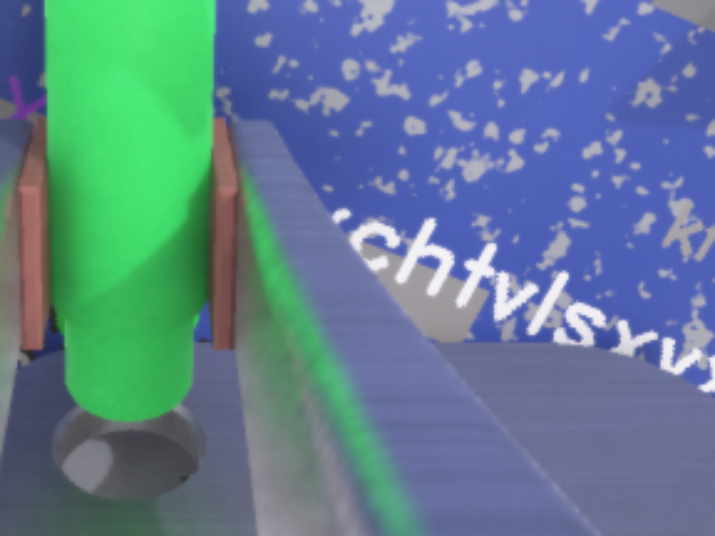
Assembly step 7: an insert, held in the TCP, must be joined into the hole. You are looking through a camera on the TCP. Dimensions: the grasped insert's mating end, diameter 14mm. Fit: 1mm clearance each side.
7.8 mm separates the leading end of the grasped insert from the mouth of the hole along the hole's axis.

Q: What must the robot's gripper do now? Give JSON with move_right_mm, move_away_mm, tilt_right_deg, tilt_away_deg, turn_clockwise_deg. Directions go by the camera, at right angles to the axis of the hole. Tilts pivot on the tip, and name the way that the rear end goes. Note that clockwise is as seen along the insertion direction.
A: {"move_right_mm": 0.0, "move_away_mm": 0.0, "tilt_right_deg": 0, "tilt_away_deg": 0, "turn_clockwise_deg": 0}
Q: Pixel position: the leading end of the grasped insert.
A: [129, 380]
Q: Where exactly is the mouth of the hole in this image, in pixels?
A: [129, 441]
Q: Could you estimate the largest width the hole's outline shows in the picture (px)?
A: 143
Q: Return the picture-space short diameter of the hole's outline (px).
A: 100
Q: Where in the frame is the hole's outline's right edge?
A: [200, 440]
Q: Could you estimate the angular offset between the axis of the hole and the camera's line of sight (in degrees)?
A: 51
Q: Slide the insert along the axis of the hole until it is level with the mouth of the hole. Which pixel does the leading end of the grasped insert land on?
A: [129, 441]
